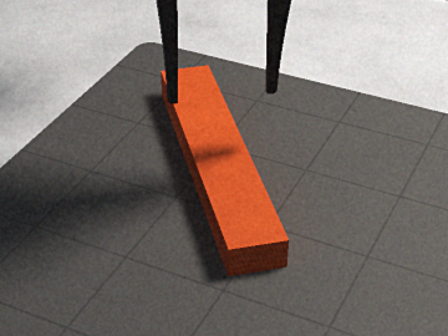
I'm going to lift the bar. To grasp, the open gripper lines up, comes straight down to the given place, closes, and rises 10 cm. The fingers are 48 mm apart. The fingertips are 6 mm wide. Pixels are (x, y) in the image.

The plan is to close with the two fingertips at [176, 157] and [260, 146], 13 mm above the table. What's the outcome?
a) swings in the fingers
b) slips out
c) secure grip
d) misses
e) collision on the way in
c
